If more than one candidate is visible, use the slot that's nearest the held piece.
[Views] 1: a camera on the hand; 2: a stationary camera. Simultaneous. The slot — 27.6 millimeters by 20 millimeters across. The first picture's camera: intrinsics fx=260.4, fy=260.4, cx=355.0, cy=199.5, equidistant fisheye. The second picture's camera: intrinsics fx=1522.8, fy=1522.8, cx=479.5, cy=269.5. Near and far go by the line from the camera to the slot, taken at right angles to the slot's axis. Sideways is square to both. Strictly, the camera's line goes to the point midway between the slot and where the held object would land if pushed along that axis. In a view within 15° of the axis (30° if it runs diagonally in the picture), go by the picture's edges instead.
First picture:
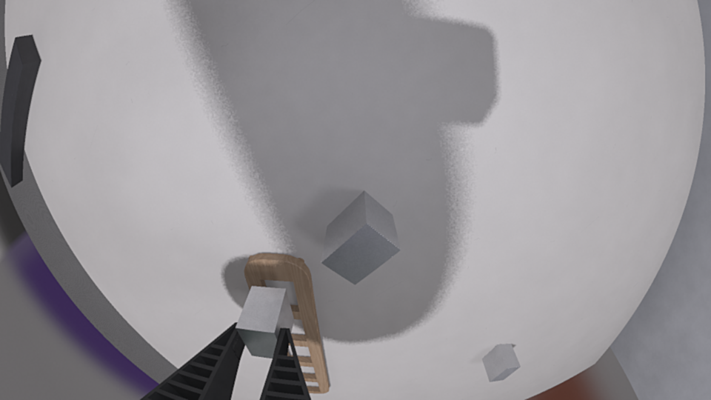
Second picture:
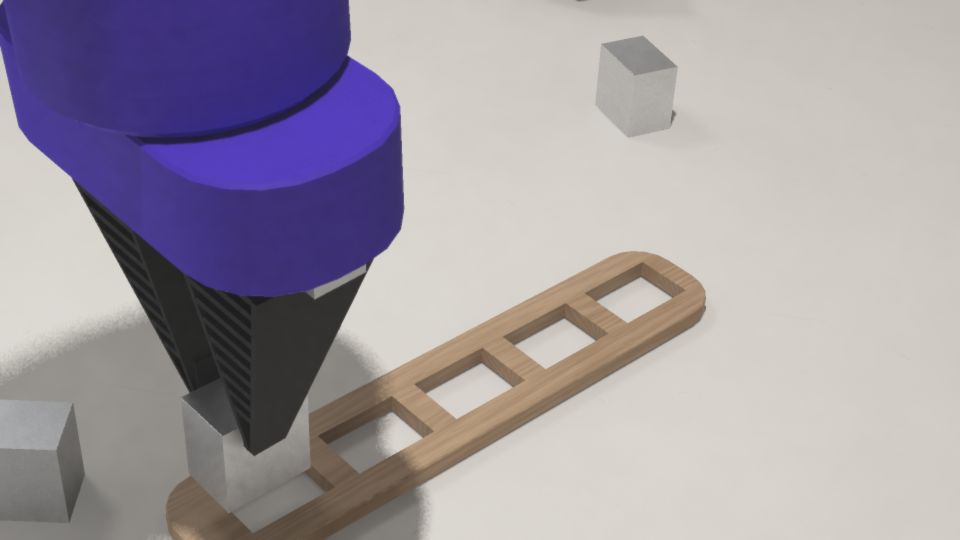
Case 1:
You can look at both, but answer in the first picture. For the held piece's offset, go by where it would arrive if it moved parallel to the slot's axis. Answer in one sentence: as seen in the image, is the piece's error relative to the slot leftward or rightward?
Its error is leftward.

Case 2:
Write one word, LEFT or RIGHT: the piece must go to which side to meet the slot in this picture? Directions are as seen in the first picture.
RIGHT

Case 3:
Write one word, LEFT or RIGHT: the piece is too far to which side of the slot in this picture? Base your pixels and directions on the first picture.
LEFT

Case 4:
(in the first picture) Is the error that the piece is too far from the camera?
No

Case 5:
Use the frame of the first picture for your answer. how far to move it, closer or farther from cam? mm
farther, 7 mm
